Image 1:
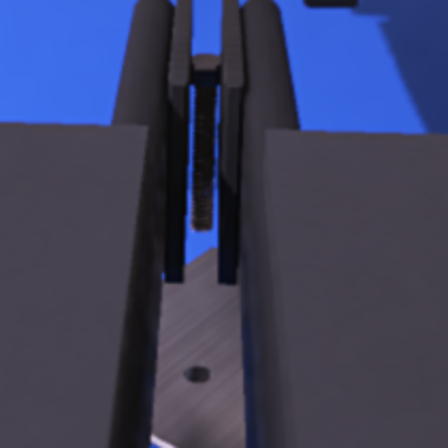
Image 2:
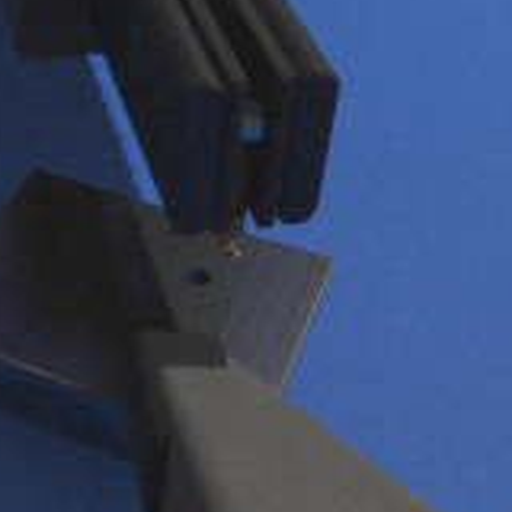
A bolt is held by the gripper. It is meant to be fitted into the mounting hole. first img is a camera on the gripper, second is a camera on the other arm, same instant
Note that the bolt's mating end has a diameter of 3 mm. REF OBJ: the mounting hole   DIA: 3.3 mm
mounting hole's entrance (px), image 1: (197, 374)
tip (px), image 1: (201, 227)
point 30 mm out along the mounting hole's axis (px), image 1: (204, 140)
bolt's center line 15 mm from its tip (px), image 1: (204, 114)
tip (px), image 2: (228, 250)
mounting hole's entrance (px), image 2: (199, 276)
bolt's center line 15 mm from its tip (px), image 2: (240, 157)
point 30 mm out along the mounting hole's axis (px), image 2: (217, 103)
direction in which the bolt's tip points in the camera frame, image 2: [0.03, 0.80, 0.60]
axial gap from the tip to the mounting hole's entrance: 13.8 mm
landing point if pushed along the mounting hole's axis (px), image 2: (219, 326)
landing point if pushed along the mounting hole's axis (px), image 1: (199, 327)
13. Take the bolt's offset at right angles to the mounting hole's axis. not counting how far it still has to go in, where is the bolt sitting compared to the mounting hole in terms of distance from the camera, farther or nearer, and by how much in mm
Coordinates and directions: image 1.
farther, 9.6 mm
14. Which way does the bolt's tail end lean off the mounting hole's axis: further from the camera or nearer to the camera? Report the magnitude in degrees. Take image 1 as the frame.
0.0°
